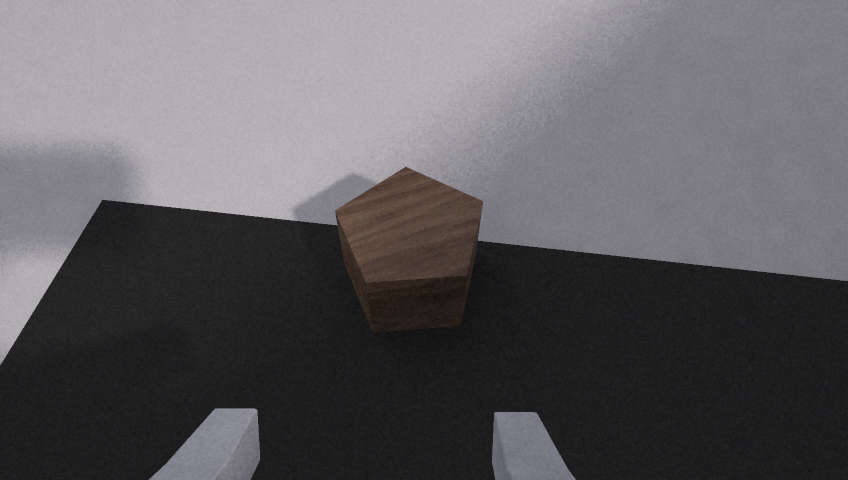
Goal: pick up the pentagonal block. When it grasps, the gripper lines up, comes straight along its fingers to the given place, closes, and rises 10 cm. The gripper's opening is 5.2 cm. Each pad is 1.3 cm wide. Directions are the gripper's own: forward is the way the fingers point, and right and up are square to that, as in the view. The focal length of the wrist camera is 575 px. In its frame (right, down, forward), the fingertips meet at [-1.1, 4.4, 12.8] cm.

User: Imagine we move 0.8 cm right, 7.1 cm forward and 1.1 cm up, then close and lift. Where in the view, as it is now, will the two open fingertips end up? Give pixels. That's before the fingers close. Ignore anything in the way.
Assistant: [338, 289] and [492, 291]

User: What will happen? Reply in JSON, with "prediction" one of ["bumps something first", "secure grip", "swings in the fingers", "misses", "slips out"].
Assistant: {"prediction": "slips out"}
